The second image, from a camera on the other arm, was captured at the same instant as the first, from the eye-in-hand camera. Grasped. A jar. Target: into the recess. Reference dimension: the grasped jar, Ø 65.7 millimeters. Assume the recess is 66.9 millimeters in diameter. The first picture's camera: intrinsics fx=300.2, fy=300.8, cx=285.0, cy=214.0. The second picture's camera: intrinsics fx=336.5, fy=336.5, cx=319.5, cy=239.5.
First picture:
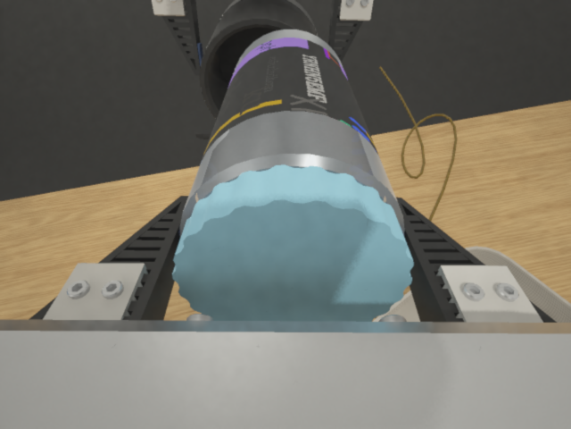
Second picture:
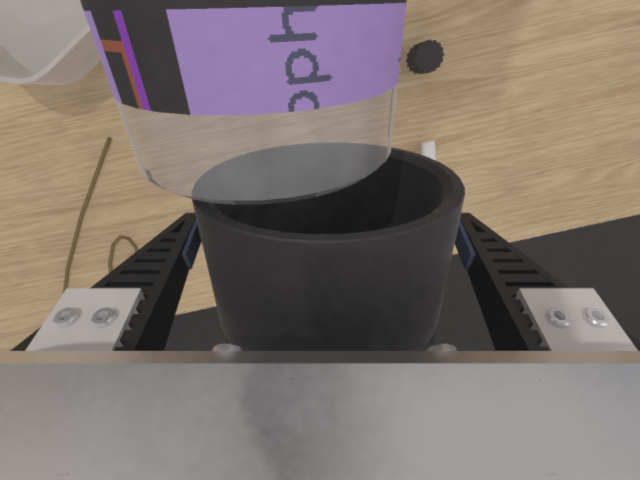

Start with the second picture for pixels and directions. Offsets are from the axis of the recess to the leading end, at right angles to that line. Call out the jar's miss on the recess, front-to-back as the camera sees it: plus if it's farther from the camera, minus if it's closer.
-1.7 mm
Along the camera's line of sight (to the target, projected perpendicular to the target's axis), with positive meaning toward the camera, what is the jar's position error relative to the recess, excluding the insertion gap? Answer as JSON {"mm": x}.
{"mm": 1.7}
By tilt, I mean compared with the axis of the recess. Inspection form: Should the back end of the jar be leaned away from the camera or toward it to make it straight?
The back end should be leaned 4.8° away from the camera.
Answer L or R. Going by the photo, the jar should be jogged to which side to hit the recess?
R
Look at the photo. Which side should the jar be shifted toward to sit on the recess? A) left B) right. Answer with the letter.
B
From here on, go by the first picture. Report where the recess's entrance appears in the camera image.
(263, 90)
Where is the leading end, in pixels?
(289, 92)
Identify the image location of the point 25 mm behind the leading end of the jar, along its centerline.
(289, 111)
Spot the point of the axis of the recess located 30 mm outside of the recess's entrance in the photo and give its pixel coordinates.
(260, 115)
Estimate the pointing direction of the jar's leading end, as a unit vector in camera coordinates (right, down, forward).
[0.00, -0.69, 0.73]
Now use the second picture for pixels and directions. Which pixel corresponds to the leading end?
(269, 149)
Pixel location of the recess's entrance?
(326, 175)
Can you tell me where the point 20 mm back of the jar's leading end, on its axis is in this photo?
(260, 69)
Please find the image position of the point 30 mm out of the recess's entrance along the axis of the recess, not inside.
(325, 60)
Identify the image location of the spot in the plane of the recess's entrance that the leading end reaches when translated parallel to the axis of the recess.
(272, 179)
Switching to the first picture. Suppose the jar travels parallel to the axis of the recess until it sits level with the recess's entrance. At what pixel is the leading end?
(289, 85)
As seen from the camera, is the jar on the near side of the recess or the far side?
near
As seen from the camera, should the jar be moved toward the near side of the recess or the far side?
far
